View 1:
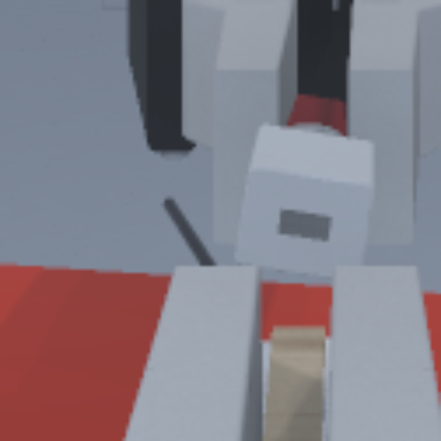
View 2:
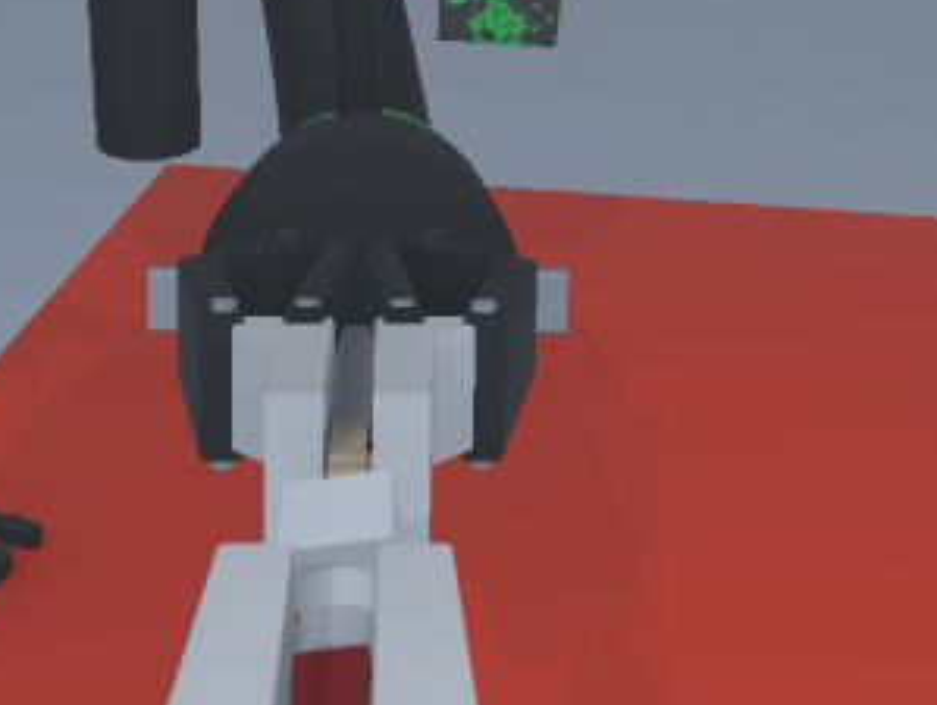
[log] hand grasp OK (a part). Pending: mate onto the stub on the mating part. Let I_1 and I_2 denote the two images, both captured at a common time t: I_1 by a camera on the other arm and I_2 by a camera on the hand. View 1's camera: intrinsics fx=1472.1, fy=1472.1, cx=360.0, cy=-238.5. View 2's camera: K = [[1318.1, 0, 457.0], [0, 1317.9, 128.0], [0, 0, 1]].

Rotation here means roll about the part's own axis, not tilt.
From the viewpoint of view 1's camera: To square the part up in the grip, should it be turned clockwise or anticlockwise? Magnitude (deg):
anticlockwise, 8.9°
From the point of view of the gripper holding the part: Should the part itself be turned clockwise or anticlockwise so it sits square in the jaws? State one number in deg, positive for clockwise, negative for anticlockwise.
+8.9
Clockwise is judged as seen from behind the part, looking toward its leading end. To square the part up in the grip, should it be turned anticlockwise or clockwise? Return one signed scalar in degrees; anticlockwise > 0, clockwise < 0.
-8.9
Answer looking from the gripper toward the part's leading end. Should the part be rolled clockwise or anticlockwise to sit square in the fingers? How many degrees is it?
clockwise, 8.9°
